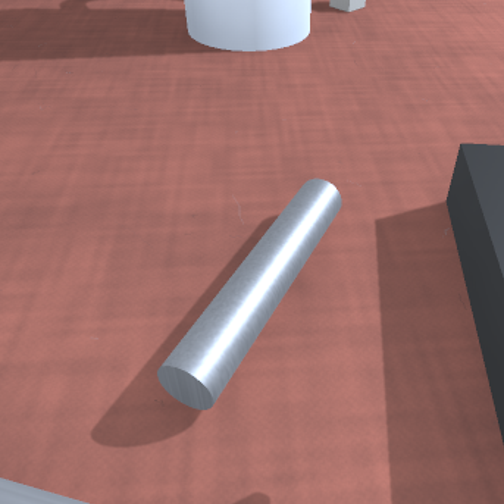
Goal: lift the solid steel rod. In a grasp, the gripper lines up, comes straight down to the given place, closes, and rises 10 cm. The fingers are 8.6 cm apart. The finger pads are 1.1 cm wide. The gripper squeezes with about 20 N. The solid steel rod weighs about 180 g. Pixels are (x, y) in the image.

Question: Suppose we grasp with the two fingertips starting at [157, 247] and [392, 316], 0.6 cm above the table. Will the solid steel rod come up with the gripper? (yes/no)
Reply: yes
